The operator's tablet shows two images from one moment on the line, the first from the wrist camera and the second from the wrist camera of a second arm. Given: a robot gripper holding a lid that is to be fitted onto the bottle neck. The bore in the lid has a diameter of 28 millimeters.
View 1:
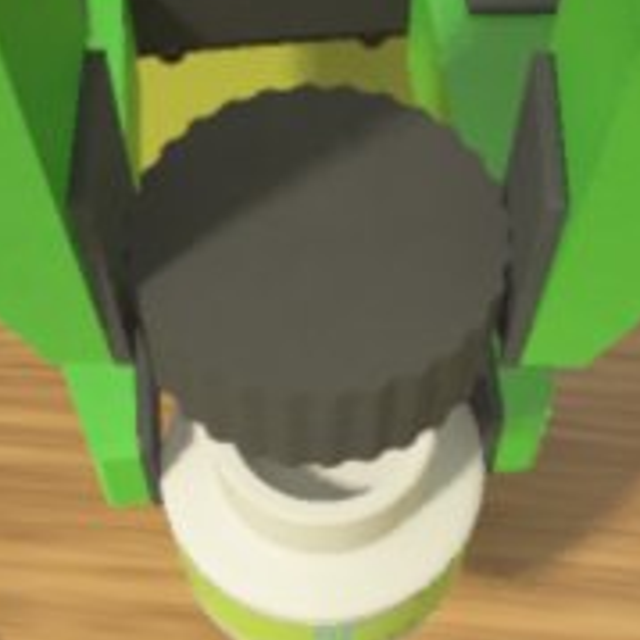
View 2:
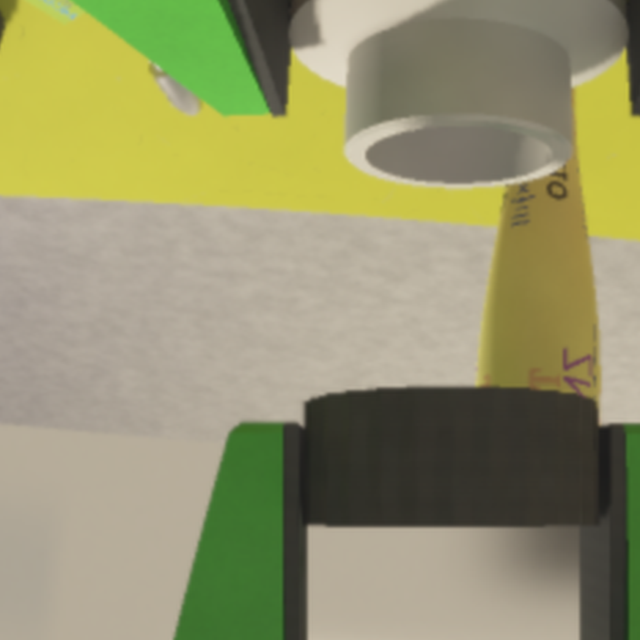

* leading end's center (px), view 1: [317, 310]
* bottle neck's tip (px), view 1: [323, 414]
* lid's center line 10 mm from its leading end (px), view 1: [317, 252]
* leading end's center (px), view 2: [450, 405]
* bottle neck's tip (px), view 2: [458, 157]
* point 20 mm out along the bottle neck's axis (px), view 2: [458, 324]
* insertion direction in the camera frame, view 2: [0.00, -1.00, 0.09]
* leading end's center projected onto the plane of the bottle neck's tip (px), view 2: [451, 162]
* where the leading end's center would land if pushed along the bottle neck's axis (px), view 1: [316, 430]

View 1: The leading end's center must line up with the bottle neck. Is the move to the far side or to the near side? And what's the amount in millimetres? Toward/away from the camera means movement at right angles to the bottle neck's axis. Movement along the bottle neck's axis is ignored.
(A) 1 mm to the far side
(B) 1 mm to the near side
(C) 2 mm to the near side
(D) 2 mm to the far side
D

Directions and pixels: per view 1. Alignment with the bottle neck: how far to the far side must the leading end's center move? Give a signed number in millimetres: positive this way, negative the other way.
2

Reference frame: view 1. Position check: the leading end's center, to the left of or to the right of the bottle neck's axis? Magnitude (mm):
1 mm left

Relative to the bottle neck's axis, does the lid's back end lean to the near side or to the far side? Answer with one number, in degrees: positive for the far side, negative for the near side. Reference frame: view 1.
3

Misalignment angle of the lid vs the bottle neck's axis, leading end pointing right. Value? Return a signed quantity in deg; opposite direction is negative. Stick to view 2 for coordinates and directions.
0
